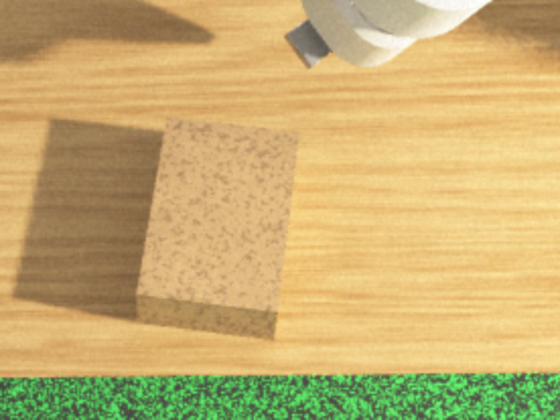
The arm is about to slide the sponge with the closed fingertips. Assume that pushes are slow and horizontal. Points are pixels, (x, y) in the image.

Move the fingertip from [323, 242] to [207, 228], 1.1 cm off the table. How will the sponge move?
It slides along with almost no turn.
